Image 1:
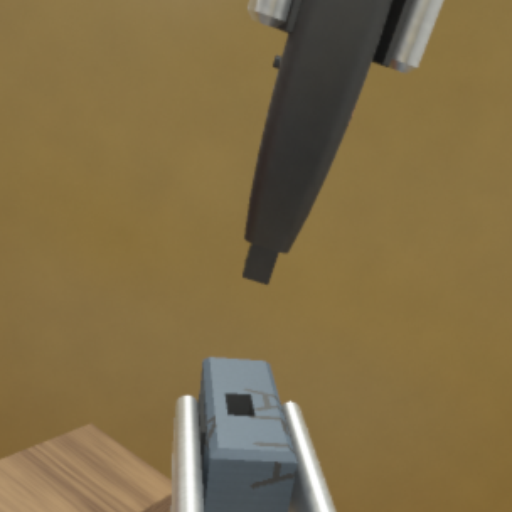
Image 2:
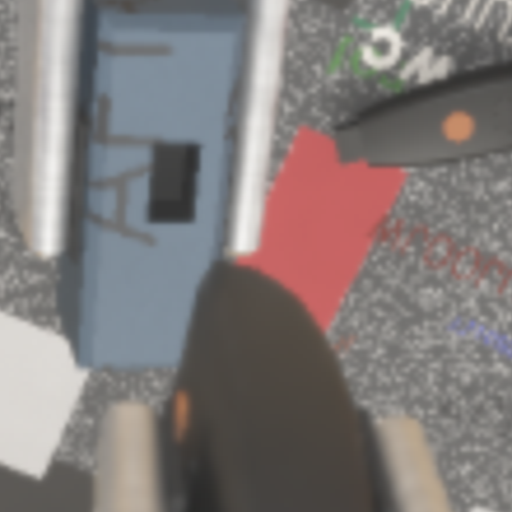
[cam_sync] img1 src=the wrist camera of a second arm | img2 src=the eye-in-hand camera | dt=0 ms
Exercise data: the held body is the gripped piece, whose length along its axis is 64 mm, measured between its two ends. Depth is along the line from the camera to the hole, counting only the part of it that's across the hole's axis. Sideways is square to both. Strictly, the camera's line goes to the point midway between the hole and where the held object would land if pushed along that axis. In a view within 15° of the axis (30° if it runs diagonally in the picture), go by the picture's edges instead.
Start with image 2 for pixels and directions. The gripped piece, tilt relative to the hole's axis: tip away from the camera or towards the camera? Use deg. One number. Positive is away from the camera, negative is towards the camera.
7.5
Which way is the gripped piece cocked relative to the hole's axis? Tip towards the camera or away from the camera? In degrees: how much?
7.5 degrees away
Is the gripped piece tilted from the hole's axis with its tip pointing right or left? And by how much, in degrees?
7.1 degrees right
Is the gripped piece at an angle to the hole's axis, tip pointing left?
no
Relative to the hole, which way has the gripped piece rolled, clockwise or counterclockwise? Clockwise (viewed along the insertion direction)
clockwise
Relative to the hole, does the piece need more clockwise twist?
No.
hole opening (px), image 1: (239, 404)
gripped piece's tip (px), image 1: (256, 273)
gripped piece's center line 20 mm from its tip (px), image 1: (294, 151)
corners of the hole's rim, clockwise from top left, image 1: (224, 392), (251, 394), (255, 416), (227, 415)
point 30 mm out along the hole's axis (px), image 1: (260, 240)
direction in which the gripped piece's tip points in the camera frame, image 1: [-0.28, 0.82, 0.50]
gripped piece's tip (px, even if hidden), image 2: (225, 303)
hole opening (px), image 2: (173, 183)
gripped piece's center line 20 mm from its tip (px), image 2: (242, 401)
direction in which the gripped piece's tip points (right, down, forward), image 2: [-0.07, -0.49, 0.87]
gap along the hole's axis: 24 mm
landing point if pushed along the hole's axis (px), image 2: (170, 197)
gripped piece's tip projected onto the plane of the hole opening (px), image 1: (240, 400)
